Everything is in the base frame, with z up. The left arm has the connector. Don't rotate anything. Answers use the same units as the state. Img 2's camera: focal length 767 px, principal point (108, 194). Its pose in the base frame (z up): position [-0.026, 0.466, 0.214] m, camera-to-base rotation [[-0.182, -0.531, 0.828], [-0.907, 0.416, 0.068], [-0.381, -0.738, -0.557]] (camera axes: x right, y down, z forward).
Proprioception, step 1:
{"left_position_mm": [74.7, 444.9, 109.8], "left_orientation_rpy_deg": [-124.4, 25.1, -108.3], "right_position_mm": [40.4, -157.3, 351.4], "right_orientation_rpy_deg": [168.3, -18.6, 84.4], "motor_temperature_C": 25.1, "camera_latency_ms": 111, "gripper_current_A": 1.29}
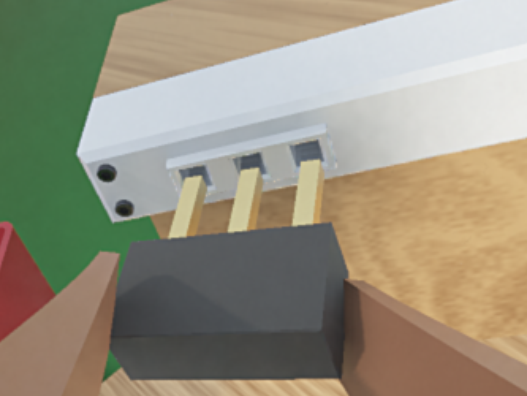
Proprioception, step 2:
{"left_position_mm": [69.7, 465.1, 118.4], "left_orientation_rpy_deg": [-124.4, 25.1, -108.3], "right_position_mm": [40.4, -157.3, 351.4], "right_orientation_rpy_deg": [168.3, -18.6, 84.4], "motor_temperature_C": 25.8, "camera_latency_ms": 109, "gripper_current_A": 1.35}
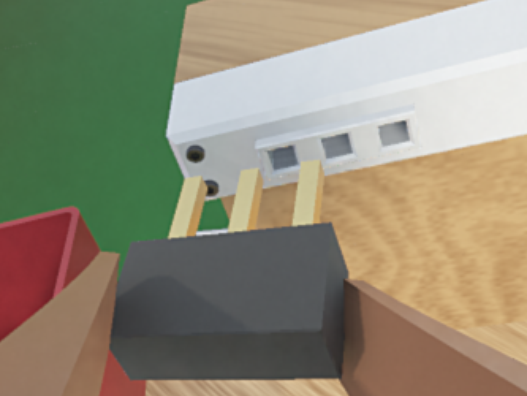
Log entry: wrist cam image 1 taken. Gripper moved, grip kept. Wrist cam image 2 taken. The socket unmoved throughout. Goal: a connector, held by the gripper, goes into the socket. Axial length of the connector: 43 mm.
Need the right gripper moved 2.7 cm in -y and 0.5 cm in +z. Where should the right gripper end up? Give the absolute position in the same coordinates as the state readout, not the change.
[40.4, -184.3, 356.4]
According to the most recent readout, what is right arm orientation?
[168.3, -18.6, 84.4]
